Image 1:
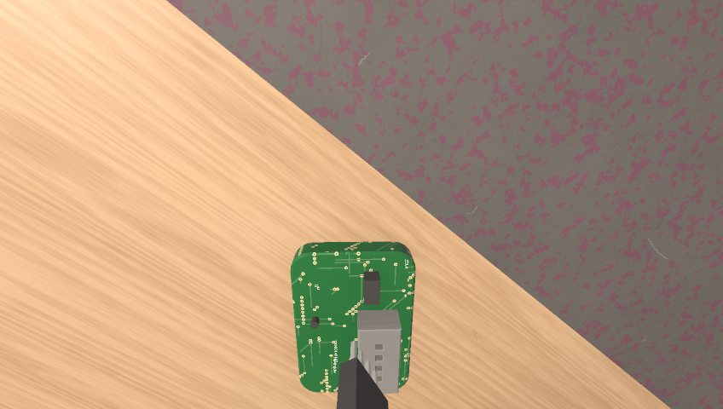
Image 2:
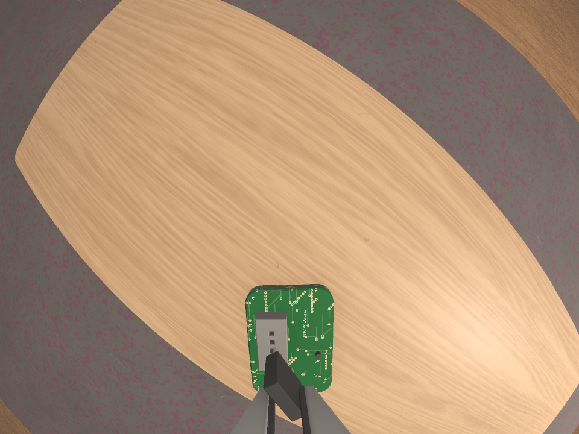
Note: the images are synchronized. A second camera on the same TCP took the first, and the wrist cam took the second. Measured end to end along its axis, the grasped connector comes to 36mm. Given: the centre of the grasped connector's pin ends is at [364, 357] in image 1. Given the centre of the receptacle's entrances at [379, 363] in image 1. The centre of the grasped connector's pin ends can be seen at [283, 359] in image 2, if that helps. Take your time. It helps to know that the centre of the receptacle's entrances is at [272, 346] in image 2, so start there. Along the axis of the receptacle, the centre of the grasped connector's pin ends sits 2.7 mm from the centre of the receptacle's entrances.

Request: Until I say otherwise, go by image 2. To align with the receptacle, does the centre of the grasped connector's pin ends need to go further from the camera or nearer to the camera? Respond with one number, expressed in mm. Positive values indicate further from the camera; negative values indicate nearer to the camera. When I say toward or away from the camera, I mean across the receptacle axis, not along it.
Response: -5.3
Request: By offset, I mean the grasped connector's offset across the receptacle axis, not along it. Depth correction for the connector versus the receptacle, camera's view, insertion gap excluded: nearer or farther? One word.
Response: nearer
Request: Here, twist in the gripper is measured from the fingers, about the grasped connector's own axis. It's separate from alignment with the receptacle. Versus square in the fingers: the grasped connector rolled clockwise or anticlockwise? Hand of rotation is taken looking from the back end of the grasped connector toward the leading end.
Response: Anticlockwise
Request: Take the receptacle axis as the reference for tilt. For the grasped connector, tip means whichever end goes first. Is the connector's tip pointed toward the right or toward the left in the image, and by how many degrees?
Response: Toward the left, 2°
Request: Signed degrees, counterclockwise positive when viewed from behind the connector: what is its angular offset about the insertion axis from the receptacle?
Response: +29
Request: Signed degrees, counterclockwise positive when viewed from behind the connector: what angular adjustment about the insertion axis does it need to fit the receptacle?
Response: -29
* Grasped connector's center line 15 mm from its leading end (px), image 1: [364, 395]
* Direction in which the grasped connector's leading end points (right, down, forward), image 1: [0.00, -0.33, 0.94]
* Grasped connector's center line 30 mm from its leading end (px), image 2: [284, 394]
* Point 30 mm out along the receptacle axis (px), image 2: [268, 380]
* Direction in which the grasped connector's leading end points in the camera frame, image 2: [-0.03, 0.00, 1.00]
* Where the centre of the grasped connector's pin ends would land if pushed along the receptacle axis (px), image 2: [283, 356]
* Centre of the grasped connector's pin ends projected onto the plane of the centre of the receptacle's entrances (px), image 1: [364, 351]
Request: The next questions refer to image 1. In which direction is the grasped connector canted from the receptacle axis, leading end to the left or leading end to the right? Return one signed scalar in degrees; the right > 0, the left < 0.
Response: 2
